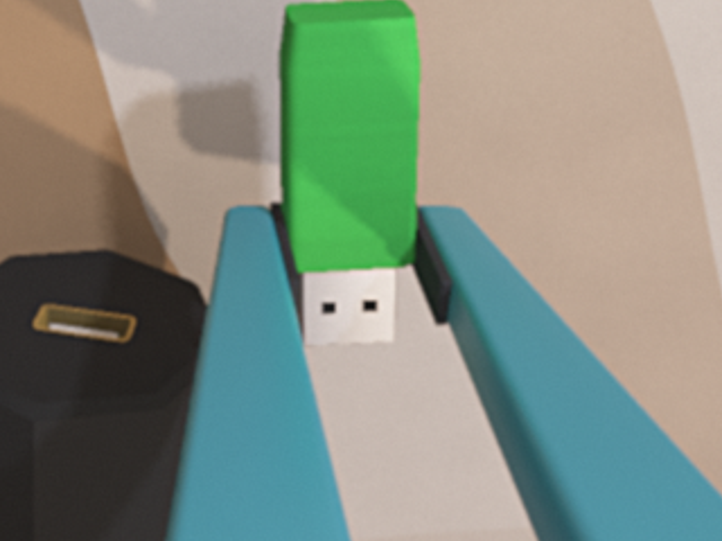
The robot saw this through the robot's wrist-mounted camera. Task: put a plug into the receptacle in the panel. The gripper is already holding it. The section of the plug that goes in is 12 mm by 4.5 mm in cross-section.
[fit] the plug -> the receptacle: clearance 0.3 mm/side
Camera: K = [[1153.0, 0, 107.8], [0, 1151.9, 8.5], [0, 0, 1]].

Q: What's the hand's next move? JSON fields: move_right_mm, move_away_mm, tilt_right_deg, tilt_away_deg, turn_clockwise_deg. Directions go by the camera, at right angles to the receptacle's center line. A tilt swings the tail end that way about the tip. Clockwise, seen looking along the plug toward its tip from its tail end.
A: {"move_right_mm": -35.1, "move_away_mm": 3.6, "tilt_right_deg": 4, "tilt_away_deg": 1, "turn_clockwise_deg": 13}
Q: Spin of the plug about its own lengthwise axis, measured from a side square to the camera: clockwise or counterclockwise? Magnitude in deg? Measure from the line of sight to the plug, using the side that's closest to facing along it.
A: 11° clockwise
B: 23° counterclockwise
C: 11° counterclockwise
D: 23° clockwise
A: C
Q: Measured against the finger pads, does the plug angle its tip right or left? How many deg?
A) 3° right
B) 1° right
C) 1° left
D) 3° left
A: A
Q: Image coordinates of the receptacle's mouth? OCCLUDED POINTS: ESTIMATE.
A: (84,322)
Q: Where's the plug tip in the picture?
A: (345,334)
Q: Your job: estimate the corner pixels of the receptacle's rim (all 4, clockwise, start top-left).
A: (45,306), (132,319), (125,339), (35,326)
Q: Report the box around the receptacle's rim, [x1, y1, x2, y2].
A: [35, 306, 132, 339]
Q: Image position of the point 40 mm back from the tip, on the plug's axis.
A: (348,50)
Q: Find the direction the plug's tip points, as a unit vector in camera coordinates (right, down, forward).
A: [0.06, 0.95, 0.31]
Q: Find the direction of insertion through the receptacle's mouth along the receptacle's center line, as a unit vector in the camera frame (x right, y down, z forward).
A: [-0.02, 0.95, 0.31]
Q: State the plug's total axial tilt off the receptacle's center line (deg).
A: 4°
